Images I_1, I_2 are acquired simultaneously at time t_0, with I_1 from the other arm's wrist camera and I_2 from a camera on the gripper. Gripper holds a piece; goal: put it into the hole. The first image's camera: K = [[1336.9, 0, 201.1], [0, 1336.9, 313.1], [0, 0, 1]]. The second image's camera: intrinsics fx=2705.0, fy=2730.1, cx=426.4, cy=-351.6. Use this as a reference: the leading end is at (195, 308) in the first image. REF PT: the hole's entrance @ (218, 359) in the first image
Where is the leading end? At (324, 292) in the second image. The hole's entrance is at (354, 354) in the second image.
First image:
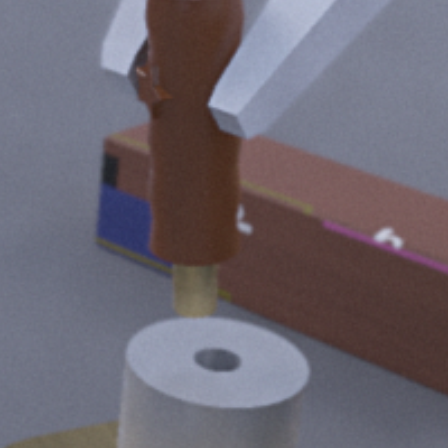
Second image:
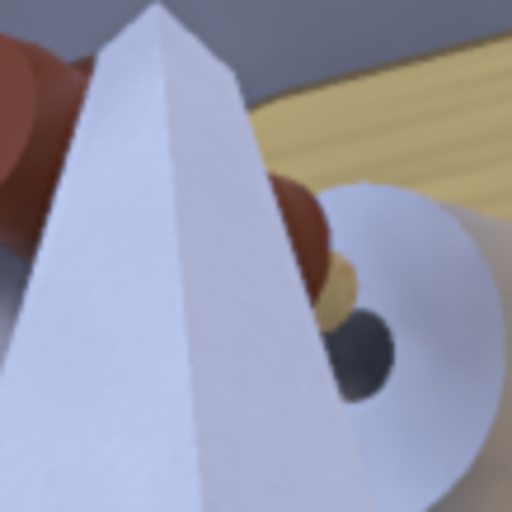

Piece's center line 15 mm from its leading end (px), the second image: (177, 222)
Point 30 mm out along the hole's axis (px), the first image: (254, 82)
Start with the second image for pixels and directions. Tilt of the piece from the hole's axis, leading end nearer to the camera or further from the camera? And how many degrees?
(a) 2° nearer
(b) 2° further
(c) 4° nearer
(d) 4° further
a
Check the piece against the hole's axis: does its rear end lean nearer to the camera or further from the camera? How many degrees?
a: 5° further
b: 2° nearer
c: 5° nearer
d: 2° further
d
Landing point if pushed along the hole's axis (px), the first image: (189, 356)
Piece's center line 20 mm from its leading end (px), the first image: (195, 124)
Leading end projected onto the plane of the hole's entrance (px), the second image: (373, 303)
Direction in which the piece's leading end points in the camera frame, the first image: [0.00, 0.87, 0.50]
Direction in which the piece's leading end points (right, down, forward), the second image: [0.47, 0.42, 0.78]
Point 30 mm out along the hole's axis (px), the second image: (45, 295)
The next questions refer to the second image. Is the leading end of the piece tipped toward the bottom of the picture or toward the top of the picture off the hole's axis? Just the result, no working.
Down
